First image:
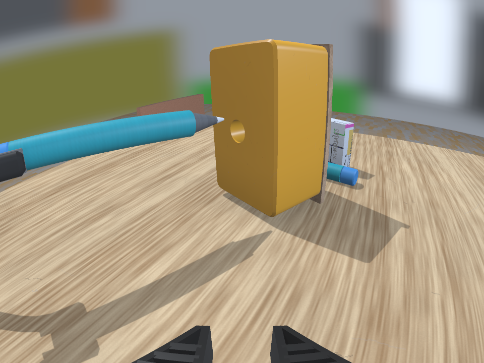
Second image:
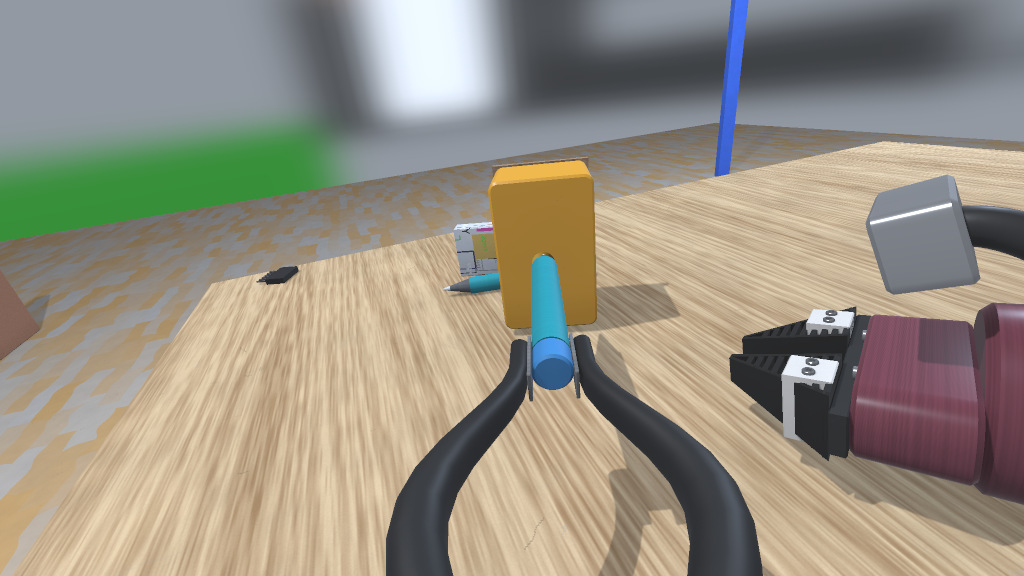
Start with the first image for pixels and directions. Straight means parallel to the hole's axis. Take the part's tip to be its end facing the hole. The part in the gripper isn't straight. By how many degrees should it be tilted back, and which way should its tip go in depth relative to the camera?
2°, tip toward the camera
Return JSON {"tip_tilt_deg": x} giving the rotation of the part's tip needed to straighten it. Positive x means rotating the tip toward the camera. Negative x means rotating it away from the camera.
{"tip_tilt_deg": 2}
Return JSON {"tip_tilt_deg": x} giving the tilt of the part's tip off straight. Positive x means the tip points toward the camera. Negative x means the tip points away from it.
{"tip_tilt_deg": -2}
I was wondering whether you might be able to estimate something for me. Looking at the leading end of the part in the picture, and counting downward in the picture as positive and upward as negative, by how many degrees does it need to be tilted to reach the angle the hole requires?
-3°
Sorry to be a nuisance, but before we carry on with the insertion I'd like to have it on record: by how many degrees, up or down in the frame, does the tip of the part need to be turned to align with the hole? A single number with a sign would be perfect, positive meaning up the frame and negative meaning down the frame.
+3°
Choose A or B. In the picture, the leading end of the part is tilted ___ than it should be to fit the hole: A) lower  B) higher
A
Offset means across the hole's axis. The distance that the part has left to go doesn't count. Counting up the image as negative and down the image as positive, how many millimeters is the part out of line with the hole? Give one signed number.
-9.0 mm
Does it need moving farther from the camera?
Yes.
